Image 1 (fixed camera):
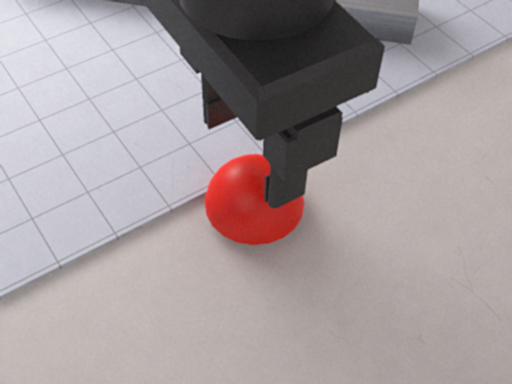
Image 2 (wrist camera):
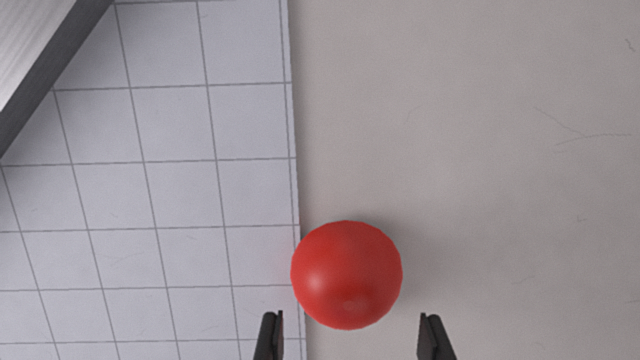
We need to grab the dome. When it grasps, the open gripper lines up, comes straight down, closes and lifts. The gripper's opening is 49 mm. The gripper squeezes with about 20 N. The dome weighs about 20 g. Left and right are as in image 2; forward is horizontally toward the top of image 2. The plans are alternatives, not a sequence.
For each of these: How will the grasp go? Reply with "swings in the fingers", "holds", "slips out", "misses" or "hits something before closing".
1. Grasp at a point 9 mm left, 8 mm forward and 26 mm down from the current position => hits something before closing
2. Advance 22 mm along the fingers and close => slips out
